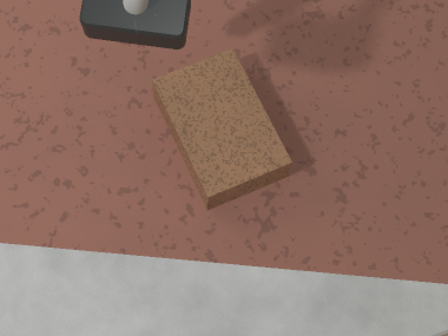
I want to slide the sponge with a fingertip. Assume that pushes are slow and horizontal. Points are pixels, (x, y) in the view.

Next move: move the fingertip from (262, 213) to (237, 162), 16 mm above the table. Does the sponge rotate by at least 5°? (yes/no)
no
